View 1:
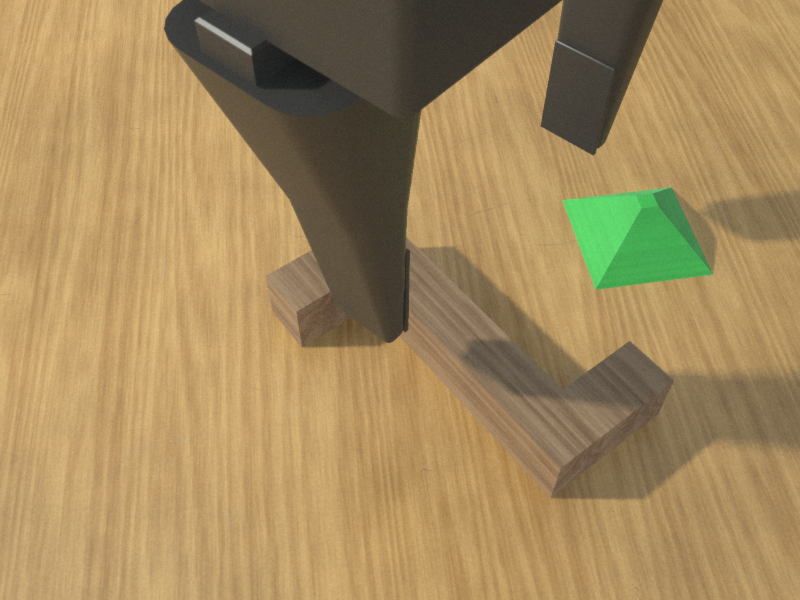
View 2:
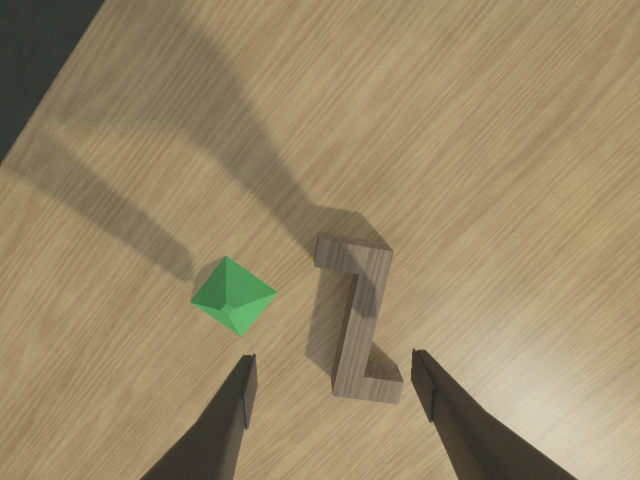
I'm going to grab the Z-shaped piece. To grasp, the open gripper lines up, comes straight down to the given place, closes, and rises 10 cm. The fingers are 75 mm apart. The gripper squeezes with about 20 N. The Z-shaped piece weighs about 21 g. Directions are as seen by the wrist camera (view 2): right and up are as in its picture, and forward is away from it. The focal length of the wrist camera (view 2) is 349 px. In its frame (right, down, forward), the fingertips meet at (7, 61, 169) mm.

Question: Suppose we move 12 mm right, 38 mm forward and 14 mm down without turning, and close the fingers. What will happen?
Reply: It's held firmly, and lifts cleanly.

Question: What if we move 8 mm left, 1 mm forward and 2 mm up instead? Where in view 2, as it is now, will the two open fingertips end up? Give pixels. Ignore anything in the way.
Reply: (240, 363) and (393, 359)
